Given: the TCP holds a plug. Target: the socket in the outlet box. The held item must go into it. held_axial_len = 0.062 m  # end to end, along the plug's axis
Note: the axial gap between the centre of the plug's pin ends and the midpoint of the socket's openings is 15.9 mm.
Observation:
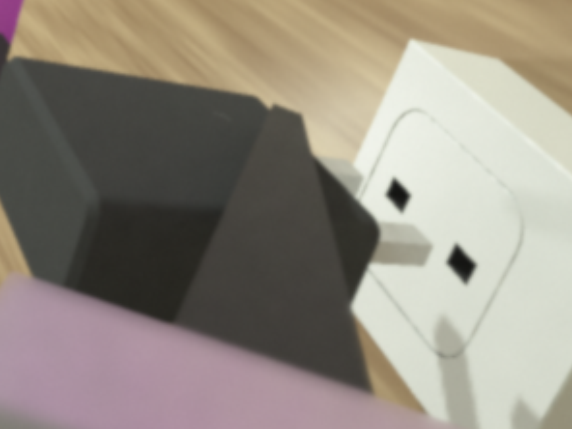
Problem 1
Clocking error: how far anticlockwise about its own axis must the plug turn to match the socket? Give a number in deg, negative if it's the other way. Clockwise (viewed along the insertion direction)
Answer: -3
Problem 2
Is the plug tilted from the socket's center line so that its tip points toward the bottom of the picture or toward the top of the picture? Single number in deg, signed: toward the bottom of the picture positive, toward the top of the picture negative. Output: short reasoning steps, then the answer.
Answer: Tip at (385, 210)
50 mm back along its center line: (107, 183)
If it were straight, that would be at (107, 183)
The difference has a component of 0.0 px toward the top of the picture
At about 7.21 px/mm, that's 0.0 / 7.21 = 0.0 mm
Its tail end leans asin(0.0 / 50) = 0° that way
Answer: 0
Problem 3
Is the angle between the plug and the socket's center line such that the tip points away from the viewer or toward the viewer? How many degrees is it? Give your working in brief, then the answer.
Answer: If it were straight, the plug would be seen about 51° from end-on
It's seen about 51° from end-on
Its tail end leans 51 - 51 = 0°
Answer: 0 degrees
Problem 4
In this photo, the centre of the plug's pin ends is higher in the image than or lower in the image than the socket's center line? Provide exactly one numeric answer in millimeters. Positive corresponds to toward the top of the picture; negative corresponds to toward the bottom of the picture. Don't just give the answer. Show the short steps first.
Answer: Tip at (385, 210), socket at (428, 227)
Gap along the axis ≈ 15.9 mm
Pushed straight in, it lands at (454, 216)
Its miss has a component of 13.7 px toward the top of the picture
Scale that way ≈ 5.55 px/mm
Offset = 13.7 / 5.55 = 2.5 mm
Answer: 2.5
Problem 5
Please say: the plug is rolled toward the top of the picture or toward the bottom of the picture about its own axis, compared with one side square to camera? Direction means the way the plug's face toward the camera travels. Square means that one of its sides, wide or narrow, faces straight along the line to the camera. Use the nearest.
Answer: Down
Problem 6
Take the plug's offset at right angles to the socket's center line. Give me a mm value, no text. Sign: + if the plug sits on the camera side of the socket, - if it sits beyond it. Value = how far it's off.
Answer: 6.8
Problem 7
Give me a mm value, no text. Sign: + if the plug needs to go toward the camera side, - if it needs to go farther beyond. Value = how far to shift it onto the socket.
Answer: -6.8
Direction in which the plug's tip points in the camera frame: [0.80, 0.14, 0.59]
